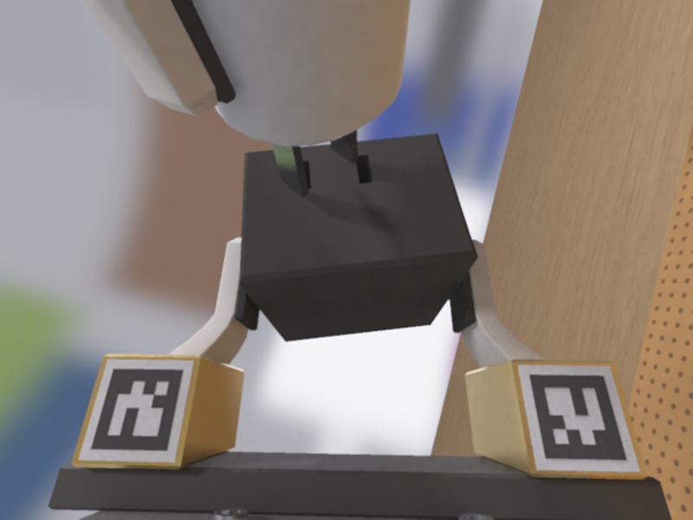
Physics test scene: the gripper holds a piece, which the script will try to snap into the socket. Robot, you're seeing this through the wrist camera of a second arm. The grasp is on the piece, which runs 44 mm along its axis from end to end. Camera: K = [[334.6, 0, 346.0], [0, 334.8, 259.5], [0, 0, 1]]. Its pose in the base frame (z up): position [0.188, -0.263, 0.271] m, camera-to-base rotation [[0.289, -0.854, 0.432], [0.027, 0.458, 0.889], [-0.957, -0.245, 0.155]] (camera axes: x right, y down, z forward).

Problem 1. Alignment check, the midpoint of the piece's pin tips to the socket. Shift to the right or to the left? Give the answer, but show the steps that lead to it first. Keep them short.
Leading end at x=320, y=171, socket at x=333, y=172
Gap along the axis ≈ 2.8 mm
Pushed straight in, it lands at x=322, y=181
Its miss has a component of 12.5 px to the left
Scale that way ≈ 4.86 px/mm
Offset = 12.5 / 4.86 = 2.6 mm
Answer: Right

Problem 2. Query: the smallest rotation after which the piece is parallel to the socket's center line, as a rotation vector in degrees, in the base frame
[2, 0, -4]

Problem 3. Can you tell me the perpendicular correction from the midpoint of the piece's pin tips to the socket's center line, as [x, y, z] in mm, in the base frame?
[3.0, 0.0, -1.5]

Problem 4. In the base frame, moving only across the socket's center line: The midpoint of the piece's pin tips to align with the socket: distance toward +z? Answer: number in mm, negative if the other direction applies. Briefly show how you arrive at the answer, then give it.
Move to the right ≈ 2.6 mm, along [0.39, 0.00, -0.92]
Move away from the viewer ≈ 2.2 mm, along [0.92, 0.00, 0.39]
z: 2.6 × -0.92 + 2.2 × 0.39 = -1.5 mm
Answer: -1.5

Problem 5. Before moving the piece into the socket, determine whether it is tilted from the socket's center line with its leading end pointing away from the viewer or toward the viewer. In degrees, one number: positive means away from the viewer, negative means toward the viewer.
-4

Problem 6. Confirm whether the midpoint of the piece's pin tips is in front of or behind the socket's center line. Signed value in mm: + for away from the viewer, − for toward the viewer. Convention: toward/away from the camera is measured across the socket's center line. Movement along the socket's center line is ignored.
-2.2

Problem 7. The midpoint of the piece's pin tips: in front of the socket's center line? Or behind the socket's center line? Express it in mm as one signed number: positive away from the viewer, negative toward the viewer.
-2.2

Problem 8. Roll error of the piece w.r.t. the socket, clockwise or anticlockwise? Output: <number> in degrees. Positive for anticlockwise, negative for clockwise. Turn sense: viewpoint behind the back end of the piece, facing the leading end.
38

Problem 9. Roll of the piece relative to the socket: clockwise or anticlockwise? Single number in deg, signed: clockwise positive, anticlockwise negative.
-38

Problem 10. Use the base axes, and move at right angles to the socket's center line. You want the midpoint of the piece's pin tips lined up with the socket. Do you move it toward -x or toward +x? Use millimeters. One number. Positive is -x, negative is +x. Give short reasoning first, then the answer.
Move to the right ≈ 2.6 mm, along [0.39, 0.00, -0.92]
Move away from the viewer ≈ 2.2 mm, along [0.92, 0.00, 0.39]
x: 2.6 × 0.39 + 2.2 × 0.92 = 3.0 mm
Answer: -3.0

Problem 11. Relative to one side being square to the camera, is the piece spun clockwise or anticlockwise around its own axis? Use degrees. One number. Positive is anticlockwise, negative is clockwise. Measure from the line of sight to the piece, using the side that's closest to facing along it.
36

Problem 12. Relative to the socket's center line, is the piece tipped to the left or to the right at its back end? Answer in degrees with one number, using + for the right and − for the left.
0

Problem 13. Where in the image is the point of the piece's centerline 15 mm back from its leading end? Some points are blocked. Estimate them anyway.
x=311, y=101

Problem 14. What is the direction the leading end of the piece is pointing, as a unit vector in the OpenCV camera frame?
[0.04, 0.52, 0.85]

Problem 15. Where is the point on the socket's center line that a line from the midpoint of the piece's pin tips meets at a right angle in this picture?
x=332, y=162
